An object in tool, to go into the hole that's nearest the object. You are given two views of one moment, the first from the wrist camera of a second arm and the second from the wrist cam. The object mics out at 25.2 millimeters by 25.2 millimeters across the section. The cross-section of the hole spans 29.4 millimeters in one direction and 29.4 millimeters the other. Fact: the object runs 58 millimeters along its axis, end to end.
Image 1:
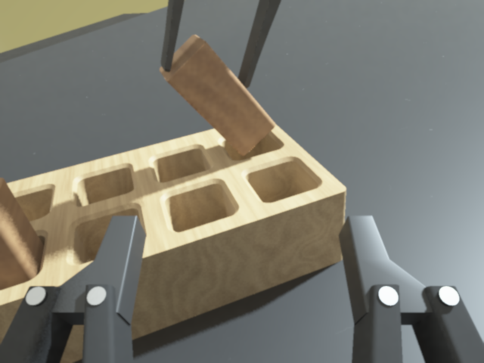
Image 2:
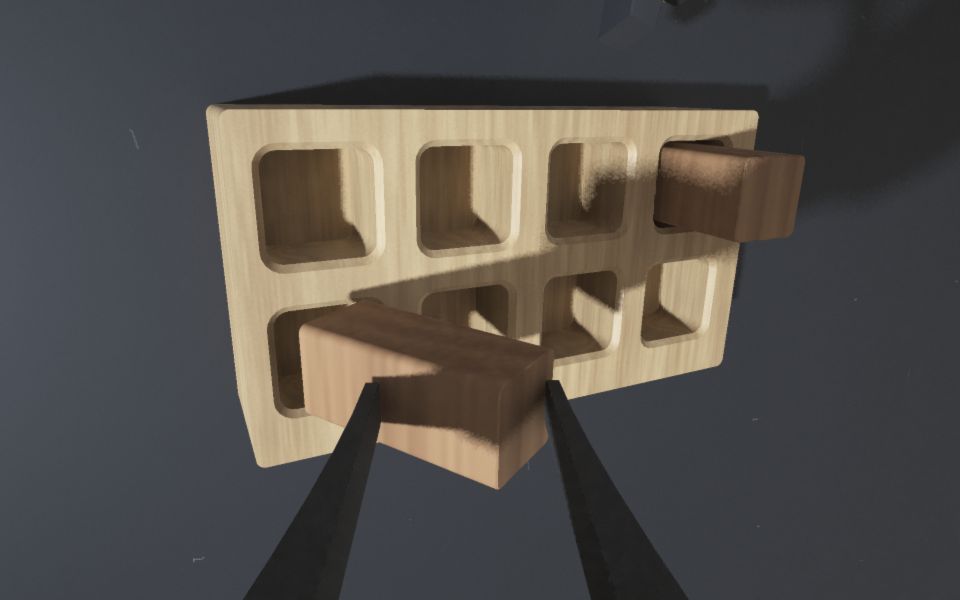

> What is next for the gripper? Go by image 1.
Tilt the object's rear end 30° to the right and 10° further from the camera, pivoting on its tip. Shift the object 0.0016 m to the left and 0.0037 m further from the camera. Then slide it straight in.
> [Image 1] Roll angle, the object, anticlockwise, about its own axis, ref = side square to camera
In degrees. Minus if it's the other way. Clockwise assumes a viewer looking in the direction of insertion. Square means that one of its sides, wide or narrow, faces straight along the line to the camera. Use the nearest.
1
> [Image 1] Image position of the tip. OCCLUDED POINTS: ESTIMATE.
(251, 133)
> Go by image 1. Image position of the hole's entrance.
(250, 142)
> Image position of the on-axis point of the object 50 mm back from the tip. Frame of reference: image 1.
(191, 68)
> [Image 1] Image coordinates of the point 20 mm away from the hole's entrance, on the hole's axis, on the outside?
(246, 110)
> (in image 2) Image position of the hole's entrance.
(332, 357)
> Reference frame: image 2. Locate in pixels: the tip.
(336, 354)
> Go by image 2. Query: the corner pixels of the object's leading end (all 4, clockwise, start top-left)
(298, 326), (365, 299), (369, 378), (305, 414)
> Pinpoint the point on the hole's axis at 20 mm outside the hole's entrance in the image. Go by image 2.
(350, 386)
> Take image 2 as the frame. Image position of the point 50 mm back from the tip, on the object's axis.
(497, 407)
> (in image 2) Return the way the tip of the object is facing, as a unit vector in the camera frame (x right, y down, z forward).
[-0.85, -0.20, 0.50]
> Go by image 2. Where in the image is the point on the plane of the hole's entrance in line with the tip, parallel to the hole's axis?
(329, 344)
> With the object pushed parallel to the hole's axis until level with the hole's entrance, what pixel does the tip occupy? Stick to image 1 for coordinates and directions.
(253, 145)
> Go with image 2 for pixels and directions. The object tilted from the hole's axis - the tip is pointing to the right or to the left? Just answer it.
left
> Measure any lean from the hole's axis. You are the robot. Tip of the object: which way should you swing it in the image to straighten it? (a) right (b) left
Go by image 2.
a
